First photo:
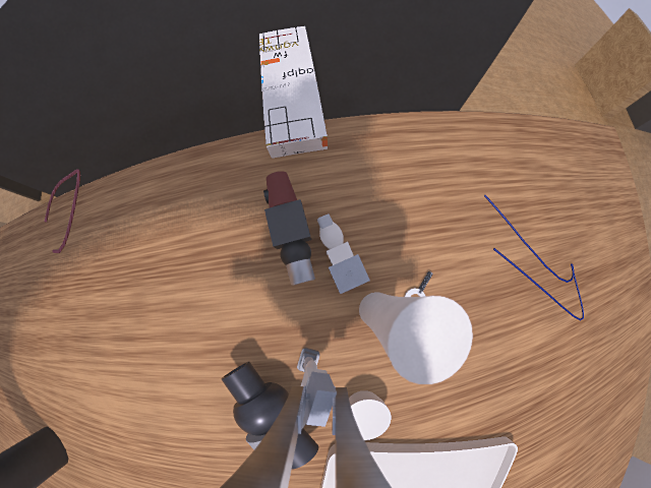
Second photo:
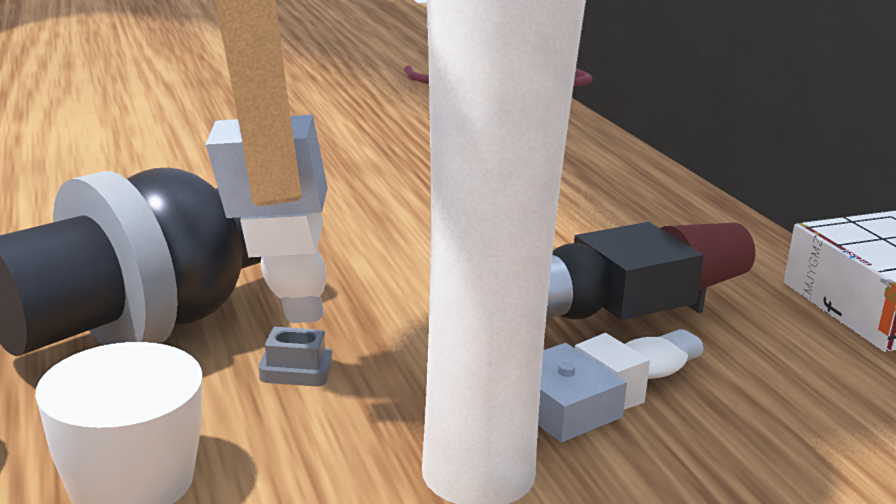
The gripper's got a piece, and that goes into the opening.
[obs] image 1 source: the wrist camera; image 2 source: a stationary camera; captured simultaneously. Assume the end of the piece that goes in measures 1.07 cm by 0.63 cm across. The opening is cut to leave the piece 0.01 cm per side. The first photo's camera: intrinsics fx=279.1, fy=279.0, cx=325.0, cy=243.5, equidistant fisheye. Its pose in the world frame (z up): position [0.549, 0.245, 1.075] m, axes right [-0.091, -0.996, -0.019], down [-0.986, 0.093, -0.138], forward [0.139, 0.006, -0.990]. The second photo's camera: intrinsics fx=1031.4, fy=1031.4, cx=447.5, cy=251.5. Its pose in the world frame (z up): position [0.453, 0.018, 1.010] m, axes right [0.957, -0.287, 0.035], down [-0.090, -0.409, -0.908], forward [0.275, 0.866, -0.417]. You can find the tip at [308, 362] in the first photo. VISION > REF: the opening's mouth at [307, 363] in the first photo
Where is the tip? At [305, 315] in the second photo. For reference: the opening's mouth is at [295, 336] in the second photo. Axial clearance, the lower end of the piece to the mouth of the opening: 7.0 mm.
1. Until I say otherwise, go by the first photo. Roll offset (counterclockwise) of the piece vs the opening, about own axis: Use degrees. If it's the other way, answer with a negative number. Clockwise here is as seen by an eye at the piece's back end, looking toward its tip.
+2
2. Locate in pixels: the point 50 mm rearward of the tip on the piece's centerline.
[318, 400]
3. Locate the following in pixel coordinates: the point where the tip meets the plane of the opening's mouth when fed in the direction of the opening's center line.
[308, 360]
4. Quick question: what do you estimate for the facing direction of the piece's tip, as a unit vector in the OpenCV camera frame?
[-0.17, -0.04, 0.98]
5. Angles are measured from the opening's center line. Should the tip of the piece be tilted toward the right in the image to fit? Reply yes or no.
yes
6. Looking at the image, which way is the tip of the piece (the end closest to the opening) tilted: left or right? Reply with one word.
left
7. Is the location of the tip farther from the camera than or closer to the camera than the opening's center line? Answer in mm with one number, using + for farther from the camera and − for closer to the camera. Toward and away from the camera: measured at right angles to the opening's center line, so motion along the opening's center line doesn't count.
-2.9
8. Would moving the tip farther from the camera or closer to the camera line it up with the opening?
Farther
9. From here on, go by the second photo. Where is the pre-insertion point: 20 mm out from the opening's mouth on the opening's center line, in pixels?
[293, 271]
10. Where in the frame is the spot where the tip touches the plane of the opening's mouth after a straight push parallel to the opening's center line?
[305, 337]
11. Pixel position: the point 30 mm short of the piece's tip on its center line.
[283, 227]
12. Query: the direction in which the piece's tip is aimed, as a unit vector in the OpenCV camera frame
[0.10, 0.79, 0.61]
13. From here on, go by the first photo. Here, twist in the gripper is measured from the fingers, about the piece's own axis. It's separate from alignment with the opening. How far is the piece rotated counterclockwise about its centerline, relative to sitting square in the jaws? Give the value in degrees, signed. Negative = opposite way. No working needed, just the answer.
-15
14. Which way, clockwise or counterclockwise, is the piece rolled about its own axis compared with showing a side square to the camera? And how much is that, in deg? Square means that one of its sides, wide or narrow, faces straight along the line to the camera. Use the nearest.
Clockwise, 27 degrees
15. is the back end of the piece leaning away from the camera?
yes
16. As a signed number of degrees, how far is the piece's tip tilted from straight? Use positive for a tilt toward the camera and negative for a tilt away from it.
+7°
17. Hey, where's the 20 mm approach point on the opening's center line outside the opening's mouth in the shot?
[305, 371]
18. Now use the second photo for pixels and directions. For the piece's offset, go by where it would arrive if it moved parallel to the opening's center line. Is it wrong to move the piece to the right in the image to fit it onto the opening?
Yes
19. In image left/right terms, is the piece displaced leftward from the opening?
No
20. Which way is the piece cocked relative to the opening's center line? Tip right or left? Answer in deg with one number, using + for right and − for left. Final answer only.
+9
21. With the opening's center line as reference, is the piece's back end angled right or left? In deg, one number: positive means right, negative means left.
-9
